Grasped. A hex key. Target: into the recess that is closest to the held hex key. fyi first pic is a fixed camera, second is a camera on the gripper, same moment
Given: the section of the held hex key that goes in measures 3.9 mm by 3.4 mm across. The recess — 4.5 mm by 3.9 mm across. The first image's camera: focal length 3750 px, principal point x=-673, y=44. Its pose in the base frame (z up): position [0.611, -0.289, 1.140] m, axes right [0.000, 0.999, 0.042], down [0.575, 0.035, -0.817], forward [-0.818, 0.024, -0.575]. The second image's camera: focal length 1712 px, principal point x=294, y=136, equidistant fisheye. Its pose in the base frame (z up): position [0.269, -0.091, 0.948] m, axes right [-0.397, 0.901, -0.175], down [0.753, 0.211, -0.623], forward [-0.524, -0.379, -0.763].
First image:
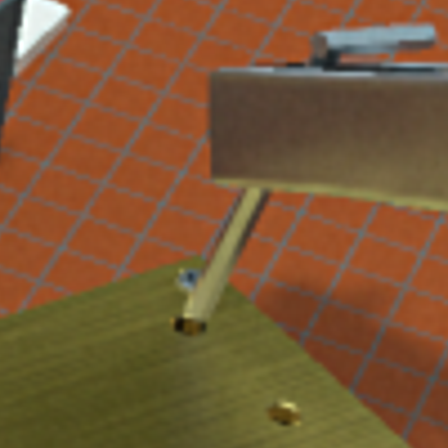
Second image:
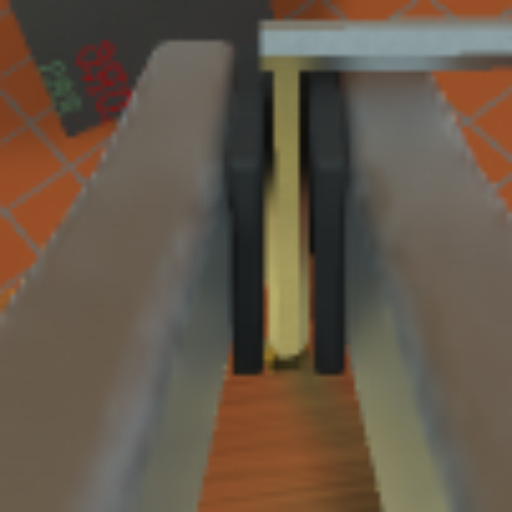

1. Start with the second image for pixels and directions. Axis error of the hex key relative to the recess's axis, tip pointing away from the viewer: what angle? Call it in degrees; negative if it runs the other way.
8
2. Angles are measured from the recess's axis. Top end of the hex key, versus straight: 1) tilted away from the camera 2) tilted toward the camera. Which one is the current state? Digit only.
2
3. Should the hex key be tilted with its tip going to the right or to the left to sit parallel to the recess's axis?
right
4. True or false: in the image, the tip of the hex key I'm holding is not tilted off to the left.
False
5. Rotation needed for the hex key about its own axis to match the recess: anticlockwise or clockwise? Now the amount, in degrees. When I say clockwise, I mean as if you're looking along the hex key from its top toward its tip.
Can't tell exactly from this view: probably between 10 deg clockwise and 27 deg anticlockwise. A closer look or another angle would help.
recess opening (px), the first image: x=188, y=324
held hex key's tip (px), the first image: x=196, y=313
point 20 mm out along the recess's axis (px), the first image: x=213, y=213
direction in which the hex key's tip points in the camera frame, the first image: [-0.24, 0.78, 0.57]
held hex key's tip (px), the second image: x=288, y=342
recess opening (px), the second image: x=283, y=351
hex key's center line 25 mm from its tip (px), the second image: x=287, y=211
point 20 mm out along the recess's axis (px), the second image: x=244, y=236
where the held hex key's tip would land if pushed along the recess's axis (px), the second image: x=291, y=351
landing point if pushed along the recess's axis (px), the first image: x=194, y=323
